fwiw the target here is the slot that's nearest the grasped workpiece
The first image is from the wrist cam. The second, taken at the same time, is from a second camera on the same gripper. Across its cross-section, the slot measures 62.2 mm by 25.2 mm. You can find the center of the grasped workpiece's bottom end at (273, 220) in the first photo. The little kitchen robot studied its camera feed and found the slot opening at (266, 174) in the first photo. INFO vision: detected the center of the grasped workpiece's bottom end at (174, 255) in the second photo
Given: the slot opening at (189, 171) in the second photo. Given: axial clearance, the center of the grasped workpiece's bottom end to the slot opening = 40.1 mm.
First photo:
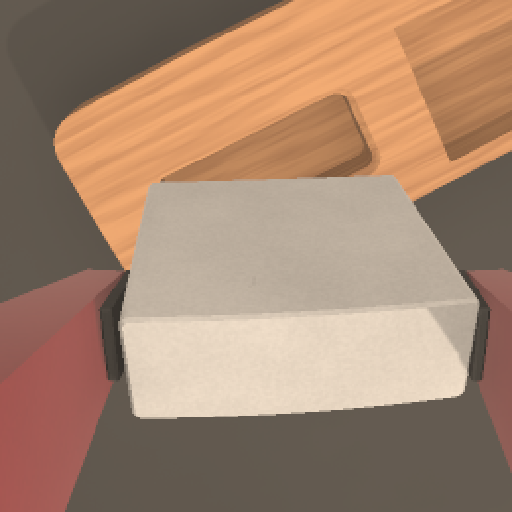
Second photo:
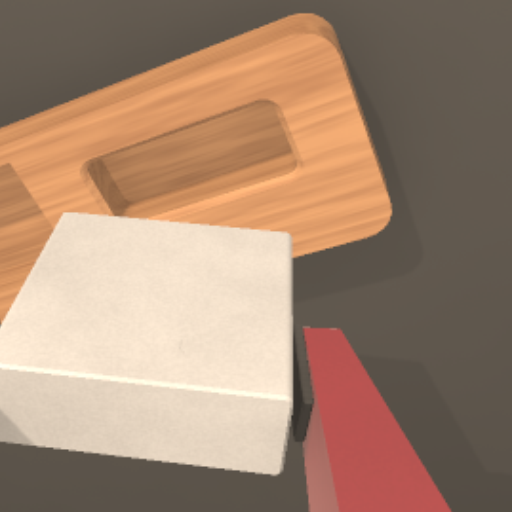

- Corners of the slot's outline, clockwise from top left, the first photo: (153, 184), (343, 90), (377, 164), (193, 253)
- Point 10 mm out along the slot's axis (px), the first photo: (268, 185)
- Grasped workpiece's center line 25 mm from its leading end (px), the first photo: (284, 272)
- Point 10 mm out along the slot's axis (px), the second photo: (185, 188)
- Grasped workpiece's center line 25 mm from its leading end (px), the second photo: (159, 317)
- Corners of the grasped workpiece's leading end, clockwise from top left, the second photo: (64, 212), (290, 233), (281, 297), (68, 276)
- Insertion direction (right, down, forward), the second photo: [0.10, -0.57, 0.82]
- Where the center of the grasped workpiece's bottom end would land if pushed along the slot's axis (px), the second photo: (191, 175)
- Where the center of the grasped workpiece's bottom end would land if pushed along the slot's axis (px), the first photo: (264, 169)

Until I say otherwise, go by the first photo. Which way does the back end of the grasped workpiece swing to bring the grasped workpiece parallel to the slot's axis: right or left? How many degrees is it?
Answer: 0 degrees

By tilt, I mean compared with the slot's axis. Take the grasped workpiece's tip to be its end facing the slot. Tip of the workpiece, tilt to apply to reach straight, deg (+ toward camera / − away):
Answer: -4°

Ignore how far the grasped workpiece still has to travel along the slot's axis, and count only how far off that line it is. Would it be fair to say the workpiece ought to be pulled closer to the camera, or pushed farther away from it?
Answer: pushed

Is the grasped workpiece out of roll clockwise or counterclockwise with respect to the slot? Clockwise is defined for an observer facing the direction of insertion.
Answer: Clockwise

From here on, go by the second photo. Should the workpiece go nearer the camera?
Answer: Yes

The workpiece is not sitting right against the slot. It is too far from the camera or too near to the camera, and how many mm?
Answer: Too far from the camera, by 1.3 mm.
